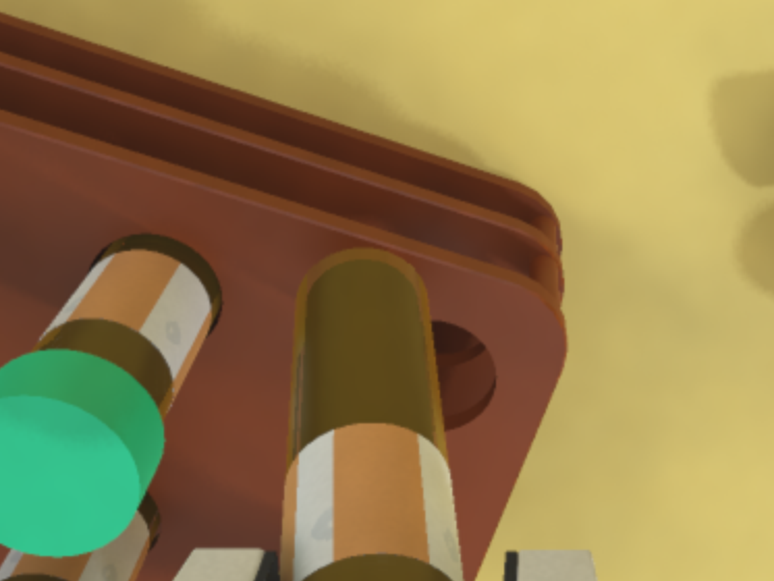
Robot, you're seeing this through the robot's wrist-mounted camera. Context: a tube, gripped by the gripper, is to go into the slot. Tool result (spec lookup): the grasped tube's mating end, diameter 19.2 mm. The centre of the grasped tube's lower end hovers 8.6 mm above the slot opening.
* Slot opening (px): (431, 377)
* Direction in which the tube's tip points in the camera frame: [-0.16, -0.48, 0.86]
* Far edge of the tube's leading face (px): (353, 350)
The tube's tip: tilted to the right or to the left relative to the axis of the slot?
Left
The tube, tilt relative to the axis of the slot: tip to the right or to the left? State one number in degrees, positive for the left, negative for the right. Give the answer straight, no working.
9
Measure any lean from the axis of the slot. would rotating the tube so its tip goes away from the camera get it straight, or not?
yes
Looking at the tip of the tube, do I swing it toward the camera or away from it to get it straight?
Away
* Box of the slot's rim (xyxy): [367, 320, 496, 431]
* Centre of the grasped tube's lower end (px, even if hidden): (362, 301)
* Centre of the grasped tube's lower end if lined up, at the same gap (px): (427, 406)
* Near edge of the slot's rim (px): (443, 321)
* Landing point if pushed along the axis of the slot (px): (369, 276)
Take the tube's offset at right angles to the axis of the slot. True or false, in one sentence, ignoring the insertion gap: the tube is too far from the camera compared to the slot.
False, it is not too far from the camera.
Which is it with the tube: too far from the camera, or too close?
Too close to the camera, 16 mm.
